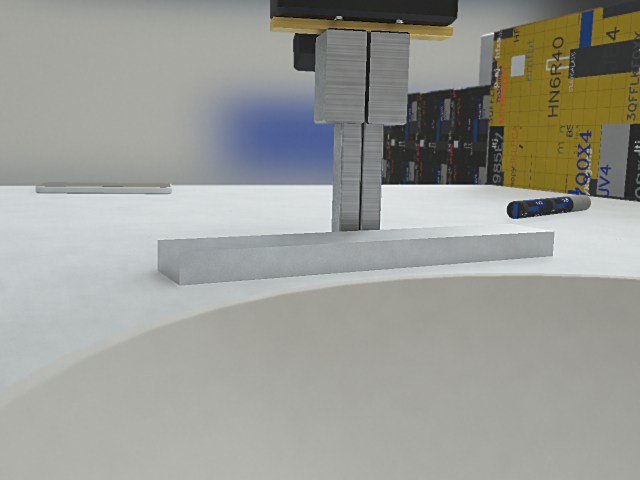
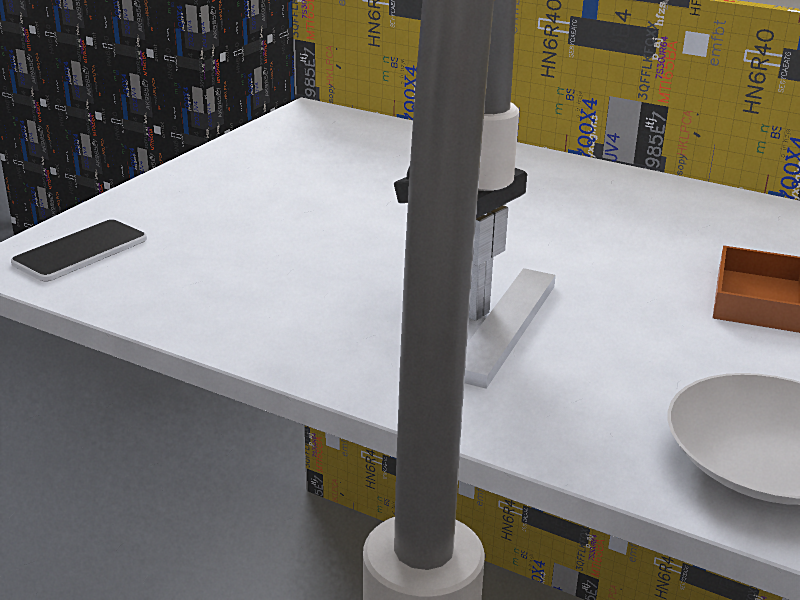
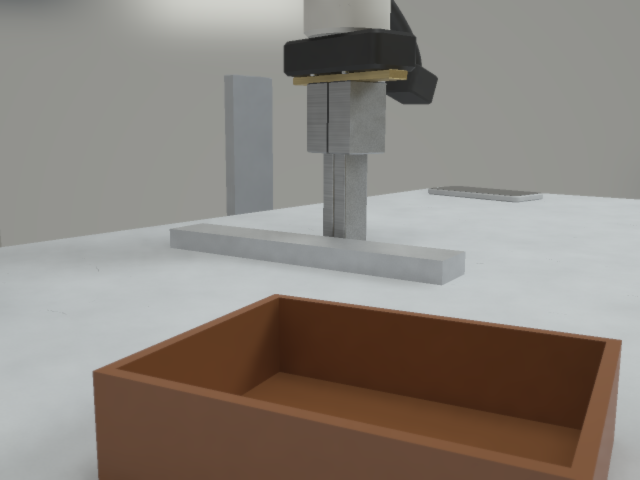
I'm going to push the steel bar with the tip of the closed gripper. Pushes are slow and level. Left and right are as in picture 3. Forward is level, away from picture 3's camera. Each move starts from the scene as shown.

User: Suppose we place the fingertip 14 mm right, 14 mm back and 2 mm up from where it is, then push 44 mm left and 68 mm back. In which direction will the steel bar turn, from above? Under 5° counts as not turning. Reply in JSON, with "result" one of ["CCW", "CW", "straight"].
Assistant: {"result": "CW"}

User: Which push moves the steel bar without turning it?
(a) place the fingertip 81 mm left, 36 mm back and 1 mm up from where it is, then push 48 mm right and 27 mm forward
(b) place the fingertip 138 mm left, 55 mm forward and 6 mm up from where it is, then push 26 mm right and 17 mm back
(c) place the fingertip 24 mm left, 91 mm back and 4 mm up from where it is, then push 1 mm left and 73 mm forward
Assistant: (b)

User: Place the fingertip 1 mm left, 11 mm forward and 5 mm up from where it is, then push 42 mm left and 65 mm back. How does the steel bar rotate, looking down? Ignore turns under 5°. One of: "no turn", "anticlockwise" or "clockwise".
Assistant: clockwise

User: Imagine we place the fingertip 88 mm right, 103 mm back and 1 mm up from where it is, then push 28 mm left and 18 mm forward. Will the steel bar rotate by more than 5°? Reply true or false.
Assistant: false

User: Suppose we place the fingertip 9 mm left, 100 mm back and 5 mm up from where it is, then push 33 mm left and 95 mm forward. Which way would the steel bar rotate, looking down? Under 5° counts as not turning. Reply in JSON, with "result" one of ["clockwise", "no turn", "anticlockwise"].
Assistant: {"result": "no turn"}

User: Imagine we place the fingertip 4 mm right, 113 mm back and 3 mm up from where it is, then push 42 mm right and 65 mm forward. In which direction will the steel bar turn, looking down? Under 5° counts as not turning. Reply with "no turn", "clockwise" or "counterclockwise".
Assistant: counterclockwise

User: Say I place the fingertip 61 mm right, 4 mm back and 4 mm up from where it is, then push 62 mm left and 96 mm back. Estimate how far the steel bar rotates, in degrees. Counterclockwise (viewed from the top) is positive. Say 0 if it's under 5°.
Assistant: -34

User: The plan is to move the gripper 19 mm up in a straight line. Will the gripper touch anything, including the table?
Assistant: No

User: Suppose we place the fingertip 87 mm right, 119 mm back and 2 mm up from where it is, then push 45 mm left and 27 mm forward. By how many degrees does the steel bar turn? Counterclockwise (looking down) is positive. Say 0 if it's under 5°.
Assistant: 0

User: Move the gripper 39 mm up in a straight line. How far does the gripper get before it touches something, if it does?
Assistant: All the way
